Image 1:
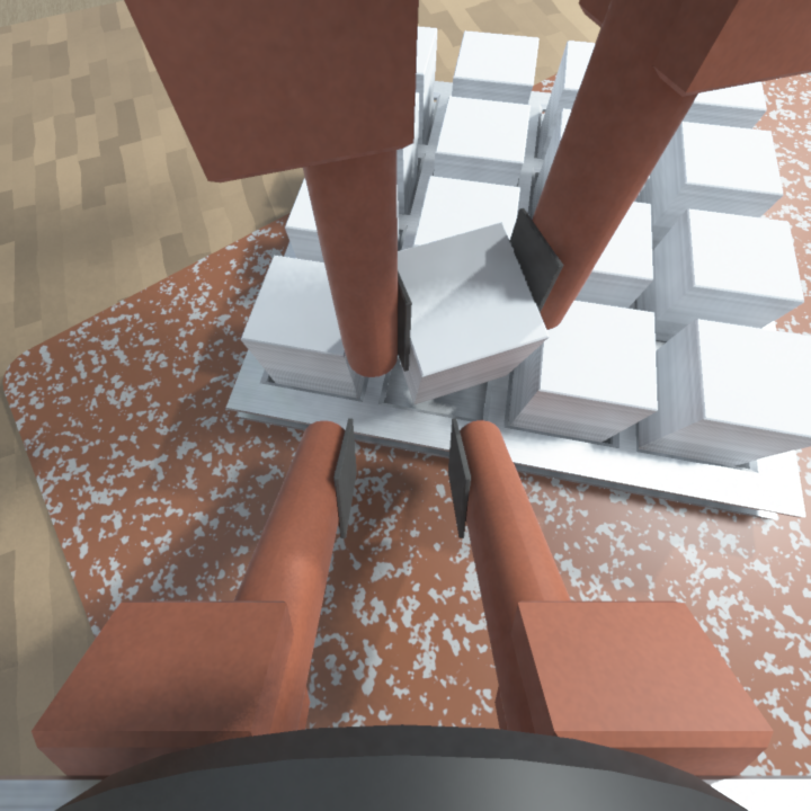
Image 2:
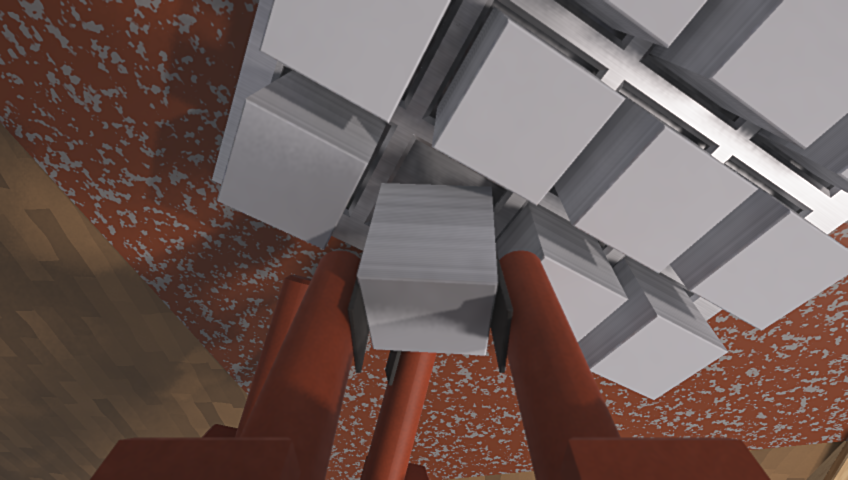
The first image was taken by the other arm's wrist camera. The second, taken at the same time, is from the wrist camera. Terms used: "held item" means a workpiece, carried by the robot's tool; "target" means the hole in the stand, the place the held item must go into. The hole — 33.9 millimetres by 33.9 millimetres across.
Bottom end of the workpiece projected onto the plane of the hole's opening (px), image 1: (441, 363)
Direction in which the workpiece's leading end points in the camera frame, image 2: [0.07, -0.70, 0.71]
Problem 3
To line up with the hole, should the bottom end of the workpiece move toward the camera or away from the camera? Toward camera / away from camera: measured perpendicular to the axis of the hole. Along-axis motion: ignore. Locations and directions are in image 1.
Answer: Toward
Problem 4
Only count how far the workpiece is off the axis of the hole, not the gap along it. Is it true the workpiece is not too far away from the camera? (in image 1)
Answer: No
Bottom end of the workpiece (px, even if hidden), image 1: (444, 345)
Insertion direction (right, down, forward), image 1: [0.02, 0.35, 0.94]
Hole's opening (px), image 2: (436, 207)
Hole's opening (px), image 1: (441, 365)
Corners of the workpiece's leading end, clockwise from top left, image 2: (383, 183), (489, 186), (481, 259), (392, 255)
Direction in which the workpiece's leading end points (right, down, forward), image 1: [-0.02, 0.18, 0.98]
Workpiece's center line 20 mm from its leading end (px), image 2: (431, 274)
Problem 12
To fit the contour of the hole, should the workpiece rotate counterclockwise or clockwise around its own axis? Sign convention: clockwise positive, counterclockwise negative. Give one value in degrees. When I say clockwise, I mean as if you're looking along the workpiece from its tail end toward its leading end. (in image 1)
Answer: 29
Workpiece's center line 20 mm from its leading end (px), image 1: (454, 321)
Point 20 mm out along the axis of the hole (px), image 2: (433, 241)
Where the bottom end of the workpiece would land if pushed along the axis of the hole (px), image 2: (437, 205)
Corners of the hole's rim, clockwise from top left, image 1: (403, 317), (495, 332), (483, 419), (383, 401)
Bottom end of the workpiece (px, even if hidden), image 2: (436, 224)
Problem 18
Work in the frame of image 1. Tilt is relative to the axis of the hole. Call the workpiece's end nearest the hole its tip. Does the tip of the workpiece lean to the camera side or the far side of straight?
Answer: It leans to the far side, by 10°.
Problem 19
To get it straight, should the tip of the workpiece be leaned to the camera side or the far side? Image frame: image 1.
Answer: Lean it 10° to the camera side.
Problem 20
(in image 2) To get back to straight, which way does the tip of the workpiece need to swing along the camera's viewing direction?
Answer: Away from the camera
